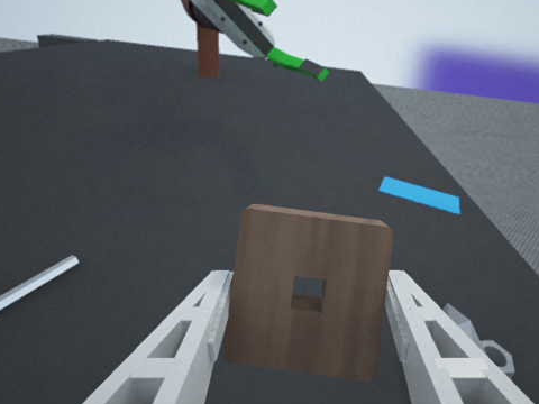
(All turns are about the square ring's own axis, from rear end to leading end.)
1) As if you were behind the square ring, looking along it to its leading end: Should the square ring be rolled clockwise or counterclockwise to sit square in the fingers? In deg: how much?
counterclockwise, 7.5°
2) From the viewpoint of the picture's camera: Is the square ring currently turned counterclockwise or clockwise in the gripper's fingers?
clockwise
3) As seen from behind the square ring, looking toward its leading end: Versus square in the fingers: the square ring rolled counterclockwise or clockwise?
clockwise
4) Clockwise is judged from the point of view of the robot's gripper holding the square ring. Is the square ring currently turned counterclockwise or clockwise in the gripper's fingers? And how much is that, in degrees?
clockwise, 7.5°
